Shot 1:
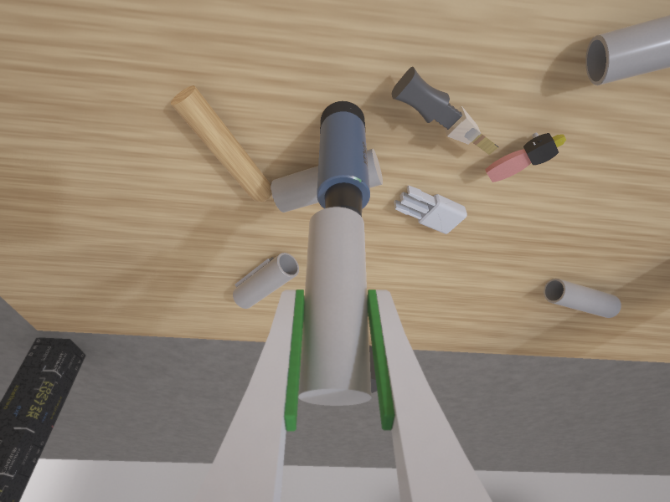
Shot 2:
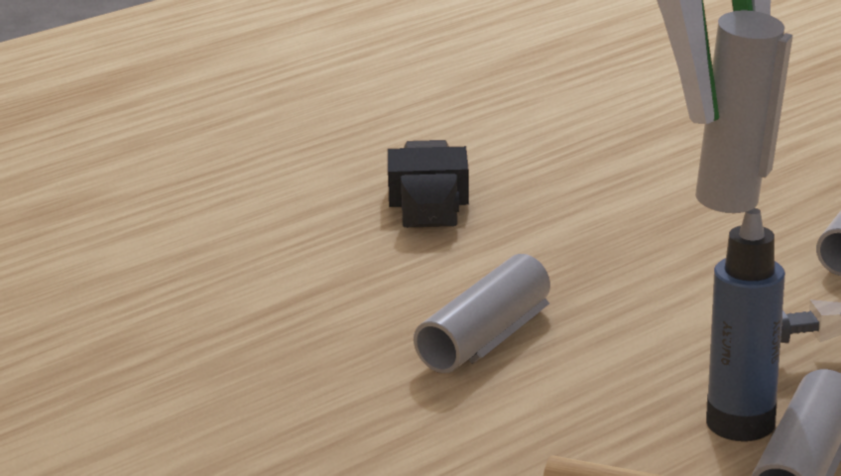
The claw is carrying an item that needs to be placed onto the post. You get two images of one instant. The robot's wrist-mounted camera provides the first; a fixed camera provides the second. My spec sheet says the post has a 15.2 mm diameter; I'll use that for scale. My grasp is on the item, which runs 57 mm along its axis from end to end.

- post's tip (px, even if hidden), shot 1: [344, 233]
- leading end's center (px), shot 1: [336, 224]
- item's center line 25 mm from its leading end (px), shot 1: [336, 288]
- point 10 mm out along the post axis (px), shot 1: [344, 255]
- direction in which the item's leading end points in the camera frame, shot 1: [0.01, -0.83, 0.56]
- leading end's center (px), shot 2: [726, 198]
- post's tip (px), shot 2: [753, 211]
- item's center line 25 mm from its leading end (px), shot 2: [737, 124]
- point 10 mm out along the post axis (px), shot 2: [754, 180]
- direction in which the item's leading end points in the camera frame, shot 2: [-0.04, 0.86, 0.52]
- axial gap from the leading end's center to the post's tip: 2.7 mm
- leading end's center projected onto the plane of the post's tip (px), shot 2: [726, 206]
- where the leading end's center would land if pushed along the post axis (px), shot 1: [336, 218]

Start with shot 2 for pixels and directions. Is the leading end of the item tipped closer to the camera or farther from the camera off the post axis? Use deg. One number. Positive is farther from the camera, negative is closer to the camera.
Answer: 4

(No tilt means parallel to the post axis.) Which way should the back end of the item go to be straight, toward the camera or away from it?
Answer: Away from the camera, by 4°.

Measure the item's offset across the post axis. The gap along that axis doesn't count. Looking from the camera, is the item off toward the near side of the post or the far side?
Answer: Far side

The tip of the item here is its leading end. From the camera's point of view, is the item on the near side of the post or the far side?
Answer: The far side.

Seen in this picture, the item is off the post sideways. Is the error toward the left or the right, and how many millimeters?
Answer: Toward the left, 8.0 mm

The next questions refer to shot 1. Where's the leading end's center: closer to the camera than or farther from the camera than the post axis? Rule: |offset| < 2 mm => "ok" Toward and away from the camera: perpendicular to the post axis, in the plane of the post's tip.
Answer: closer

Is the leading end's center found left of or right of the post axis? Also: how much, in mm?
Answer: 2.6 mm left

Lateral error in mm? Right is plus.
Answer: -2.6 mm
